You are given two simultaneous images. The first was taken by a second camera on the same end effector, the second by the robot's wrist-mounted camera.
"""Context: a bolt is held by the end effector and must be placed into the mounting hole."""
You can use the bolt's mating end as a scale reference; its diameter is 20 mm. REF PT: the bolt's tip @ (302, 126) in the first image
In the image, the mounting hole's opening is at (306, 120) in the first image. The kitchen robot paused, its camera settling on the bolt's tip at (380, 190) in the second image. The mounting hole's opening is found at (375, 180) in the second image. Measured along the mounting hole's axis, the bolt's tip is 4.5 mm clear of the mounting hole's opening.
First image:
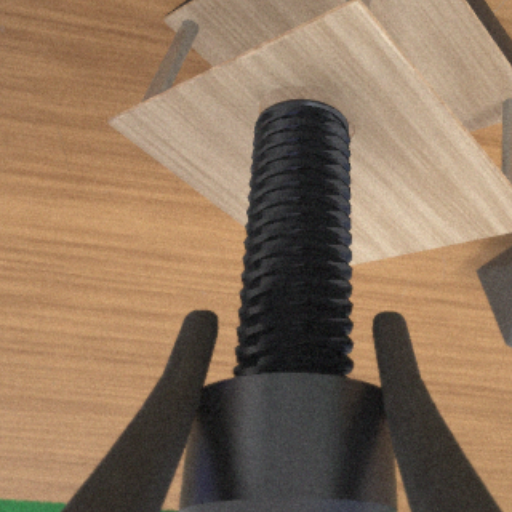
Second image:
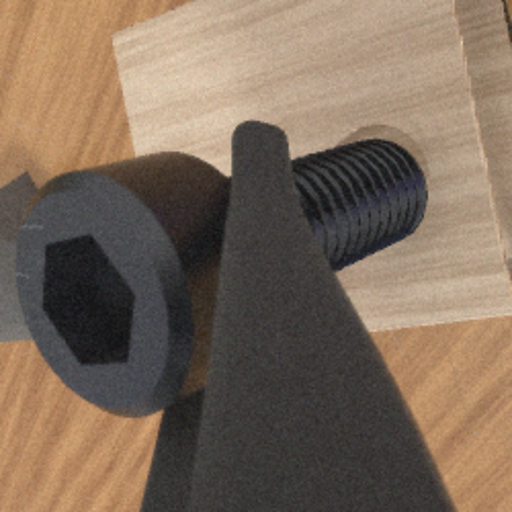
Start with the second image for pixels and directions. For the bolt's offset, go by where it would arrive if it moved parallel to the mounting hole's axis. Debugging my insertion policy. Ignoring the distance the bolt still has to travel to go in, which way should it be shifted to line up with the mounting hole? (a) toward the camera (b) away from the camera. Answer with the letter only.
b
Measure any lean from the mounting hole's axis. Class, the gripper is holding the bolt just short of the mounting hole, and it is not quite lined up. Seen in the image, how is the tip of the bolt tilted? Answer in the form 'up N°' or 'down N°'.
up 8°
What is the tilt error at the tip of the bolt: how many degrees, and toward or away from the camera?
8° toward the camera
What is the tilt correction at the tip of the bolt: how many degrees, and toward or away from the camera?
8° away from the camera
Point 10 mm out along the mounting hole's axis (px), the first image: (296, 156)
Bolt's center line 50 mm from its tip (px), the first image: (293, 375)
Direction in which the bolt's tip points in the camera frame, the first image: [-0.01, -0.80, 0.60]
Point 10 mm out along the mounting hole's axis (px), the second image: (353, 182)
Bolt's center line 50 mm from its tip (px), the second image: (201, 258)
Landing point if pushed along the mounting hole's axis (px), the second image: (389, 189)
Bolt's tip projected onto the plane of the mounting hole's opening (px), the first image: (307, 110)
